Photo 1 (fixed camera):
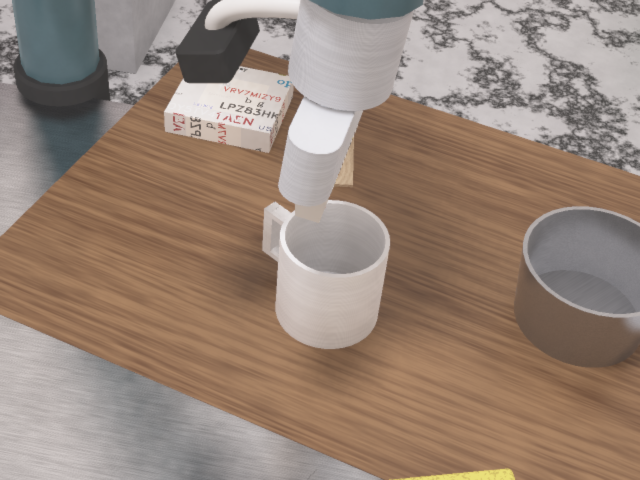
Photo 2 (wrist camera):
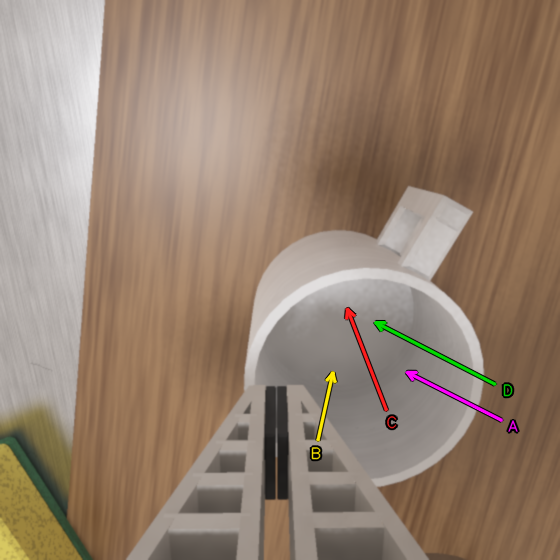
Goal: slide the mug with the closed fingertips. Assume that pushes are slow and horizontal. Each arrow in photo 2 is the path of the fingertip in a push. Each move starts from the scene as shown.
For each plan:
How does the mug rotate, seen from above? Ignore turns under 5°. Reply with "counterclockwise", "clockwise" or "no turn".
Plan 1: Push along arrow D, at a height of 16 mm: no turn
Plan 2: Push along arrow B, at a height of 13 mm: no turn
